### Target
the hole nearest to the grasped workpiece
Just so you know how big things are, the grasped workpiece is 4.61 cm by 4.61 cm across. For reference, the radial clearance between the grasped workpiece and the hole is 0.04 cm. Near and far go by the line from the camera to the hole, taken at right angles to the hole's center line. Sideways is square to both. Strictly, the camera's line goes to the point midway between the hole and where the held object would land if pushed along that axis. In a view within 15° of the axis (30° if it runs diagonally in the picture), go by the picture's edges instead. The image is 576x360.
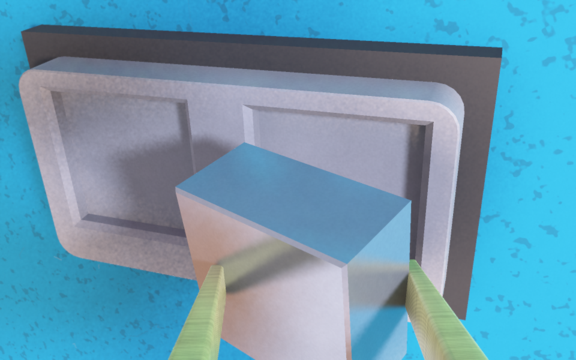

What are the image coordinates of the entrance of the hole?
(332, 198)
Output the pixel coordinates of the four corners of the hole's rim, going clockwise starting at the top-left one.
(249, 111), (424, 128), (412, 280), (259, 254)
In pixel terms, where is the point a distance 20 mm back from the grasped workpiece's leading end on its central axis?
(274, 294)
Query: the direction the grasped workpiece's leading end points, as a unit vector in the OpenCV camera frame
[0.63, -0.48, 0.61]
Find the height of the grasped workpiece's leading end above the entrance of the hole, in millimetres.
21 mm
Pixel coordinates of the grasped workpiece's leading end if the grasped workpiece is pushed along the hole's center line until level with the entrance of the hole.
(348, 203)
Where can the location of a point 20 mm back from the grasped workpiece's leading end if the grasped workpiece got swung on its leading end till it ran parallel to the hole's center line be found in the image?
(302, 295)
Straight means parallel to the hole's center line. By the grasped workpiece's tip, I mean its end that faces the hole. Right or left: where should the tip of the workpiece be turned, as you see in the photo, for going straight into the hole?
left
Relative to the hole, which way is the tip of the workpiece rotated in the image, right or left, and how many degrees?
Right, 16 degrees
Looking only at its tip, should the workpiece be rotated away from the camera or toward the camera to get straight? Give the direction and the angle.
Away from the camera, 15°
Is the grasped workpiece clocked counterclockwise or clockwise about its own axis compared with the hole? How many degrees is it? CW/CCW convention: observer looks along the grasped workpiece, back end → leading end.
0°
